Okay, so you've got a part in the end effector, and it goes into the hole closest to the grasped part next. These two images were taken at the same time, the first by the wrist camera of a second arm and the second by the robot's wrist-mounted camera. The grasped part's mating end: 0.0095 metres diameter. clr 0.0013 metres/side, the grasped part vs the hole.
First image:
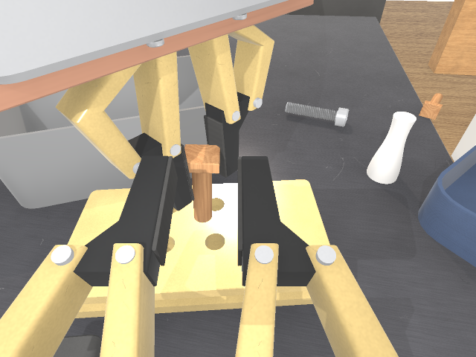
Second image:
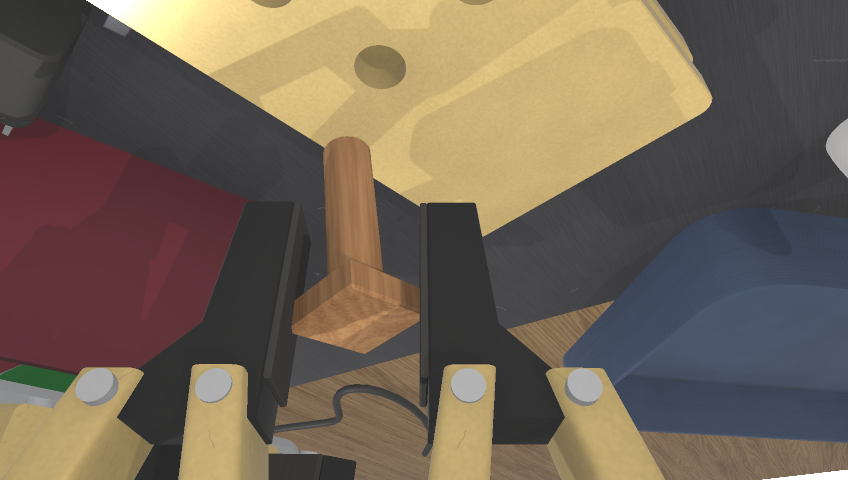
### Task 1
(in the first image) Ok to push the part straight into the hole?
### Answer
Not yet. Swing the part's back end 6° left and 5° towards the camera, pivoting on its tip. Move the part 4.6 mm right and 3.1 mm away from the camera. Then slide it straight in.
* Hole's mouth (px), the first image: (215, 241)
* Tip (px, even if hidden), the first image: (203, 216)
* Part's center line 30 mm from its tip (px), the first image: (201, 170)
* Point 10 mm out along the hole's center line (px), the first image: (213, 231)
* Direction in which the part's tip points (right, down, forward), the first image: [-0.06, 0.80, 0.59]
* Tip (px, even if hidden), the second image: (346, 151)
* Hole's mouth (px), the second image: (380, 67)
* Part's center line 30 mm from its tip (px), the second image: (355, 274)
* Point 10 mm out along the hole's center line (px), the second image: (378, 95)
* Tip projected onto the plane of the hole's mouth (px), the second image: (356, 67)
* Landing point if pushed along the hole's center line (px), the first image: (208, 247)
